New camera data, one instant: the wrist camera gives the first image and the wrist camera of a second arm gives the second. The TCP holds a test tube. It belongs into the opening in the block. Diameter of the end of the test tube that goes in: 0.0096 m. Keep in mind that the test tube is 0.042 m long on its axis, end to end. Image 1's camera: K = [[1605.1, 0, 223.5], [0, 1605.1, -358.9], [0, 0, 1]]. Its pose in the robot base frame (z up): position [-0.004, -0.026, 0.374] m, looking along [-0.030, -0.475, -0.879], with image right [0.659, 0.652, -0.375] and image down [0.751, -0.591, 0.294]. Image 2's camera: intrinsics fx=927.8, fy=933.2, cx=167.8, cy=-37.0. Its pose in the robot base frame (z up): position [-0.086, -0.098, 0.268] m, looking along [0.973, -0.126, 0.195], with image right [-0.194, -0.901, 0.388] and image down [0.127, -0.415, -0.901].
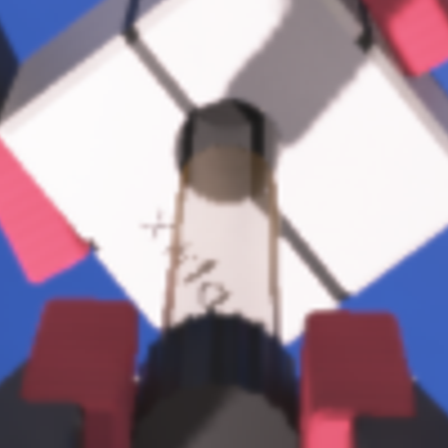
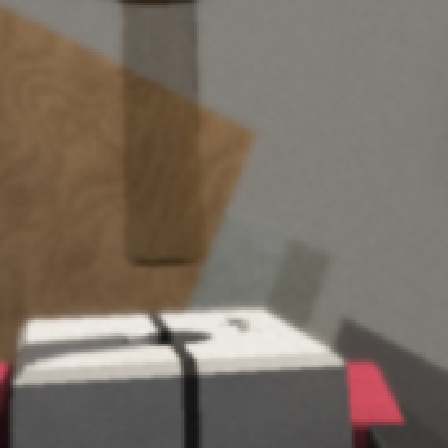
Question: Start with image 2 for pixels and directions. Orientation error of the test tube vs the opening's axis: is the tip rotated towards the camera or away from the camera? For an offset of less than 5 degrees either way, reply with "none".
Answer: none

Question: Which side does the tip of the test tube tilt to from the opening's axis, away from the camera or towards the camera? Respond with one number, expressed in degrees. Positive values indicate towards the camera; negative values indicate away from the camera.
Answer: 0

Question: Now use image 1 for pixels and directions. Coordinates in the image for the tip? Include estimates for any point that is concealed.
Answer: (227, 189)

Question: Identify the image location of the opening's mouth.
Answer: (227, 151)

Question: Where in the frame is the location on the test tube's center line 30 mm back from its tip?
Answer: (219, 365)

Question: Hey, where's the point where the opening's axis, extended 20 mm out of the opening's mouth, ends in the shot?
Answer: (224, 247)

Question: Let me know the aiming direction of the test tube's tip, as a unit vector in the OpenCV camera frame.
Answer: [0.02, -0.10, 0.99]

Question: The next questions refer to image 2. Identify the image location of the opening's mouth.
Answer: (167, 337)

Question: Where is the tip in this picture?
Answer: (164, 262)

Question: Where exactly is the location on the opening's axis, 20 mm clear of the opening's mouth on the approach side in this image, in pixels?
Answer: (162, 166)

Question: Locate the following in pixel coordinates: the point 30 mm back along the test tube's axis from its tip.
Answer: (159, 19)

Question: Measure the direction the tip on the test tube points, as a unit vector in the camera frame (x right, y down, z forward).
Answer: [0.02, 0.98, -0.22]

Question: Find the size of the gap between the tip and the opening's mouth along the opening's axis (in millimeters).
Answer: 9 mm

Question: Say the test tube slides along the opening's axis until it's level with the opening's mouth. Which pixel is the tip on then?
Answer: (166, 337)

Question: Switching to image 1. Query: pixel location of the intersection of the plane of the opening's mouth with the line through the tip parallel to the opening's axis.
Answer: (228, 151)

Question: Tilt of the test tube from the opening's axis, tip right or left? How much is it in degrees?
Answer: 0 degrees

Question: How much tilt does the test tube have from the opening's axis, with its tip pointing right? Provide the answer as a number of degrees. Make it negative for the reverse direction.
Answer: 0
